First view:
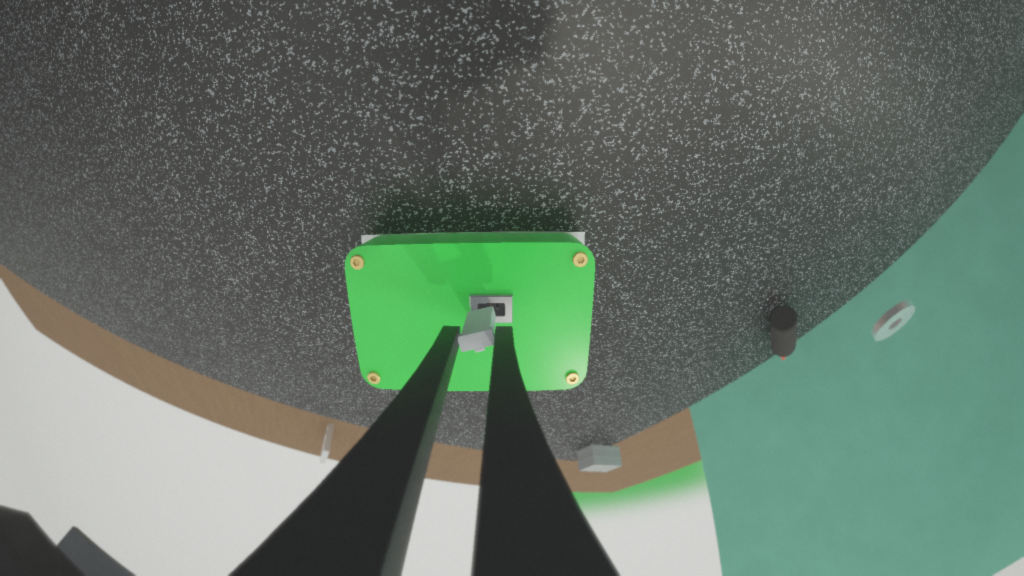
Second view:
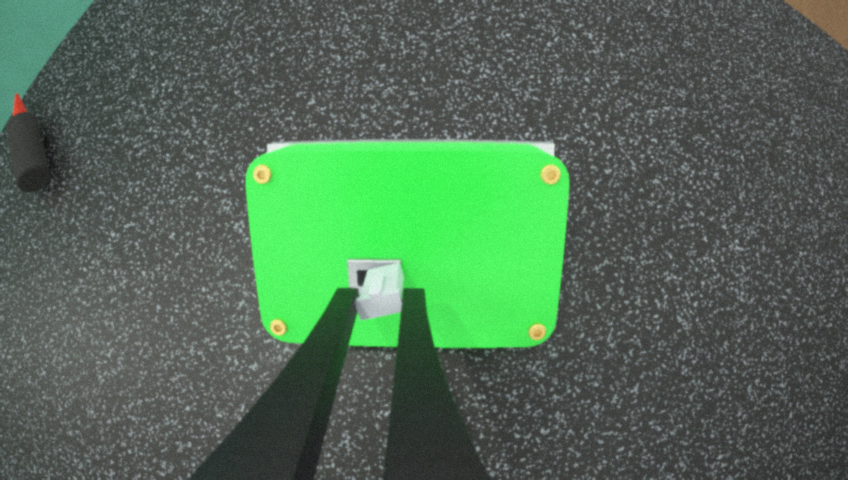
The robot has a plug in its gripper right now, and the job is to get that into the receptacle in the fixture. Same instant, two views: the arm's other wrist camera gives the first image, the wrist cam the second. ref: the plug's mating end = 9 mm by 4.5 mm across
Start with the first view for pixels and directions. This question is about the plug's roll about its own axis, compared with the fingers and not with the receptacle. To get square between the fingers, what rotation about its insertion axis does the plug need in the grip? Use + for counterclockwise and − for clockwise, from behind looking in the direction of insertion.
-14°

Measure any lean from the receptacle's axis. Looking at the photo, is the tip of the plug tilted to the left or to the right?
To the right.

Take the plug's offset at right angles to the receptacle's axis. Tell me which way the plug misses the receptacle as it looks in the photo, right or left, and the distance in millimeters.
Left, 3.1 millimeters

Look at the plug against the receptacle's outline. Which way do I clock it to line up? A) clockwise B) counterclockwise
A

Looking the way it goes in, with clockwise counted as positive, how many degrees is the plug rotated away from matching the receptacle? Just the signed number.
-14

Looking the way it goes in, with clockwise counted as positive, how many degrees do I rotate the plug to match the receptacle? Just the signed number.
+14

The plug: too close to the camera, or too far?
Too far

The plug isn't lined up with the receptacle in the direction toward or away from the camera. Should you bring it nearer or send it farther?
Nearer
